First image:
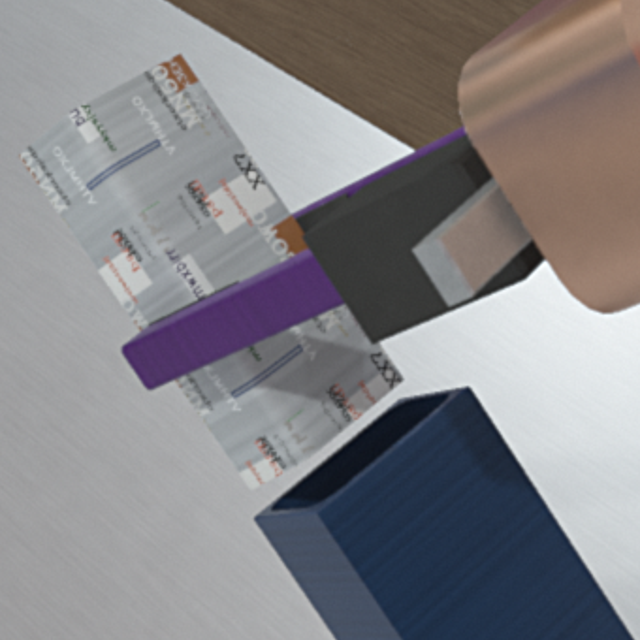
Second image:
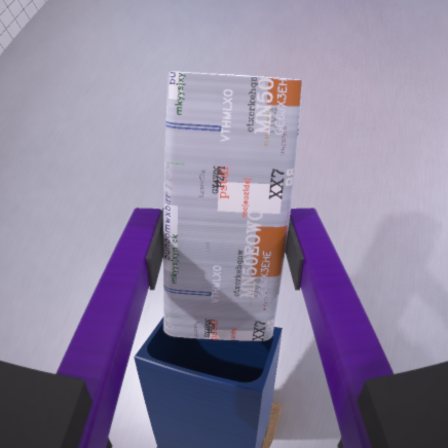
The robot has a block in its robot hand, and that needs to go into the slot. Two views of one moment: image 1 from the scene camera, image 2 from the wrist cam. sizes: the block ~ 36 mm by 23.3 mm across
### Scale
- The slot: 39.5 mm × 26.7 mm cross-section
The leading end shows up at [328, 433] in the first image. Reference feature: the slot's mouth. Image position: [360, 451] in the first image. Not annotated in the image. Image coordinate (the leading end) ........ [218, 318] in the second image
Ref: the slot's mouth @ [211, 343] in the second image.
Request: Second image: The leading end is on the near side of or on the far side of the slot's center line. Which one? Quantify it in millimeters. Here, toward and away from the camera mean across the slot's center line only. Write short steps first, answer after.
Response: The second image: leading end at [218, 318], slot at [211, 343]
The first image: leading end at [328, 433], slot at [360, 451]
Let g be the gap along the axis, d the offset away from the second image's camera, and s the offset to the right in the second image
s ≈ 2.8 mm
In the second image it looks 9.2 mm out along the axis: 0.67 g + 0.74 d - 0.01 s = 9.2
In the first image it looks 6.7 mm out along the axis: 0.98 g + 0.16 d + 0.15 s = 6.7
Solving: g = 5.1 mm, d = 7.8 mm
So: 7.8 mm to the far side
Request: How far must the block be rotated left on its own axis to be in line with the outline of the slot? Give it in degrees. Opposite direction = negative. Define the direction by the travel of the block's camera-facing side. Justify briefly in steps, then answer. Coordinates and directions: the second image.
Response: Across its leading end, its midline runs from [166, 314] to [270, 319]
Matched to the slot, that would run from [171, 305] to [269, 329]
So it's rolled about 18° right
So: 18
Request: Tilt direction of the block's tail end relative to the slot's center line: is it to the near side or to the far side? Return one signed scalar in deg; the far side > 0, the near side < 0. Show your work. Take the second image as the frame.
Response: Leading end at [218, 318]
50 mm back along its center line: [228, 184]
If it were straight, that would be at [217, 189]
The difference has a component of 6.3 px to the far side
At about 1.36 px/mm, that's 6.3 / 1.36 = 4.6 mm
Its tail end leans asin(4.6 / 50) = 5° that way, so its leading end points to the near side
So: 5
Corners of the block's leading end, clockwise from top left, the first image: [243, 494], [346, 411], [411, 374], [309, 458]
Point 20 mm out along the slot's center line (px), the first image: [307, 371]
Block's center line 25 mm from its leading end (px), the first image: [260, 334]
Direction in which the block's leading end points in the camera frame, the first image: [0.56, 0.83, 0.07]
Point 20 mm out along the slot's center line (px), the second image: [209, 301]
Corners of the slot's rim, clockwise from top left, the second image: [174, 307], [276, 329], [258, 386], [140, 354]
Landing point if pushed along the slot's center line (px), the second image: [218, 328]
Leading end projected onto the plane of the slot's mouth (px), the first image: [342, 454]
